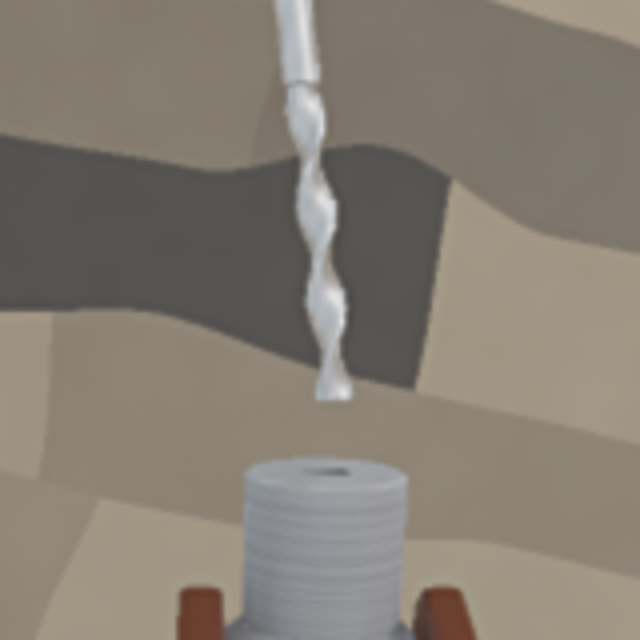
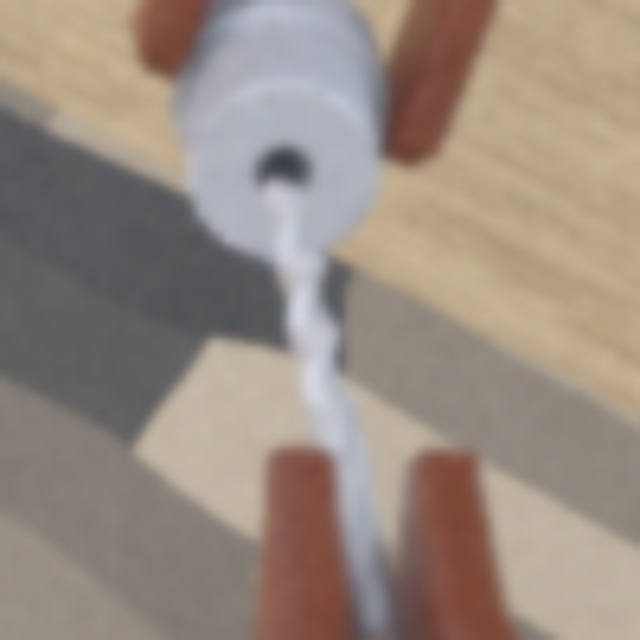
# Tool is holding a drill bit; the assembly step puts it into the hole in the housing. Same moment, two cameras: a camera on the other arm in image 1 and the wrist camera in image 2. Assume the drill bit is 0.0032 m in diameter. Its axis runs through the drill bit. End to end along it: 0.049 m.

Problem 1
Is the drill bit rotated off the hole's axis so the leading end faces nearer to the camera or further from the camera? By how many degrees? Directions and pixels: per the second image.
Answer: Nearer, 8.3°
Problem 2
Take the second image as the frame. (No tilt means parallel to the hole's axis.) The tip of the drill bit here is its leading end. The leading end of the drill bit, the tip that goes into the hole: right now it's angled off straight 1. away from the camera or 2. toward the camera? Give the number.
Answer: 2
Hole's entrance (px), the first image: (326,471)
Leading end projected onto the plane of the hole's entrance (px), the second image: (284,159)
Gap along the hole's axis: 6.5 mm
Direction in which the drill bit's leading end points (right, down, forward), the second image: [0.00, -0.41, 0.91]
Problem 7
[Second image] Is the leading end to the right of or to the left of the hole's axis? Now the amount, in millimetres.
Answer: Right, 0.1 mm
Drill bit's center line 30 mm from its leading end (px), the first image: (298,50)
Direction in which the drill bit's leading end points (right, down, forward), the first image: [0.10, 0.99, -0.04]
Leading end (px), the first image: (335,398)
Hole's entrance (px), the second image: (284,173)
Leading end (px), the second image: (287,193)
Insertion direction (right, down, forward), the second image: [0.08, -0.28, 0.96]
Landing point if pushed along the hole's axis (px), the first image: (332,473)
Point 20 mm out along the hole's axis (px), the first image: (334,238)
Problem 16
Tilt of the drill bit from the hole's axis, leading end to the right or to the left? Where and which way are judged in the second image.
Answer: Left
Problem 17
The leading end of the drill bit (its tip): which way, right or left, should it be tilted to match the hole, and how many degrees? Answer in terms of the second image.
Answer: Right, 3.8°
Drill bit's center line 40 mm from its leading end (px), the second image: (358,553)
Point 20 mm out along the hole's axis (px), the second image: (292,288)
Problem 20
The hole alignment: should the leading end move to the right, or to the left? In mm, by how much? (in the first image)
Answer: Left, 0.5 mm
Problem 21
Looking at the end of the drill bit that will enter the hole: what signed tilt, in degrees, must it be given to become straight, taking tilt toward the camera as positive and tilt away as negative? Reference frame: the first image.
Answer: -5.1°
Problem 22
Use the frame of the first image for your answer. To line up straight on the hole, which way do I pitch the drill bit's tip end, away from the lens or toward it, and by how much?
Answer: Away from the lens, 5.1°
